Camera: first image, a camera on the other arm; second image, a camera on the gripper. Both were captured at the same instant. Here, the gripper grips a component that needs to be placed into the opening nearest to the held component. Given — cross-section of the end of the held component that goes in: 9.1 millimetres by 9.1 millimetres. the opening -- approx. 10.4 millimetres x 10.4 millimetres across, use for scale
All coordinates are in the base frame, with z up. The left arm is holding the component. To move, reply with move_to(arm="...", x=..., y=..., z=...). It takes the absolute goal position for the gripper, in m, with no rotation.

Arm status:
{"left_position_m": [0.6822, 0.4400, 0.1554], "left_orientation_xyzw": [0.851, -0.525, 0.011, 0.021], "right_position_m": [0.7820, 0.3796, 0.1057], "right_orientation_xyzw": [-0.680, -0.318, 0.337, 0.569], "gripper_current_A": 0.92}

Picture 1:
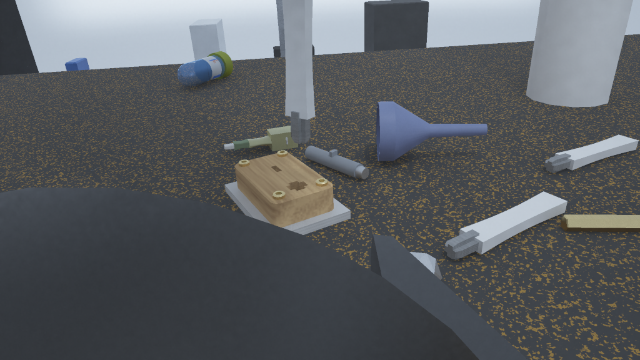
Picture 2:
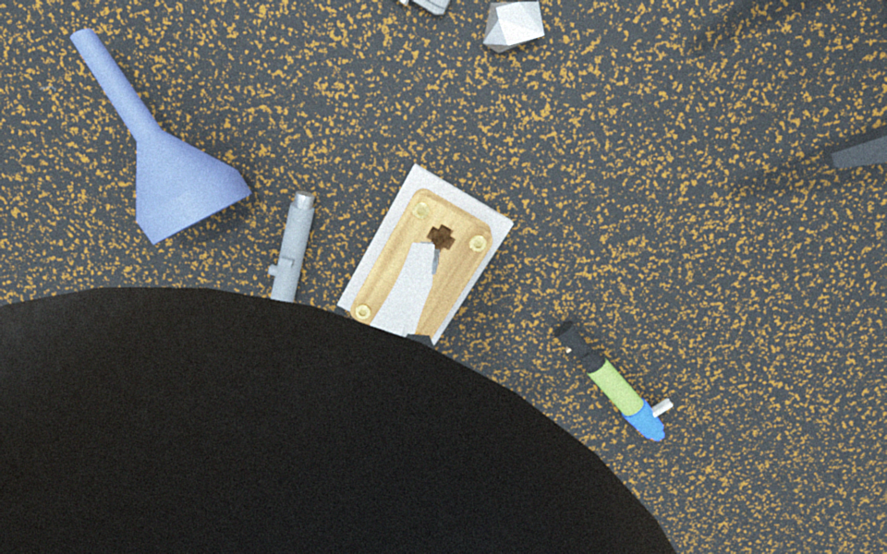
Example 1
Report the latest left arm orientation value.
[0.851, -0.525, 0.011, 0.021]
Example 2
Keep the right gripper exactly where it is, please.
move_to(arm="right", x=0.7820, y=0.3796, z=0.1057)
